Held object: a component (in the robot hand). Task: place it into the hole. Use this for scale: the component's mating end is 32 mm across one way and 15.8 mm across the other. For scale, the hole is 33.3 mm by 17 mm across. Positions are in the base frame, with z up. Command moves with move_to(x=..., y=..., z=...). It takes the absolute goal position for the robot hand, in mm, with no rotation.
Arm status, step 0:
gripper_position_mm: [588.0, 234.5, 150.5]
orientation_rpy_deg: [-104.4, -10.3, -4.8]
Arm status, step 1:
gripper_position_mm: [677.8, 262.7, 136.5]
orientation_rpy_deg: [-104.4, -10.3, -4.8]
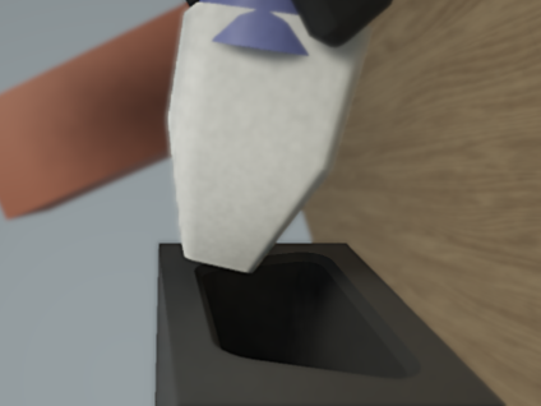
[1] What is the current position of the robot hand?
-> [677.8, 262.7, 136.5]

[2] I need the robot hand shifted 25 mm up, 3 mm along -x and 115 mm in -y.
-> move_to(x=674.8, y=147.7, z=161.5)
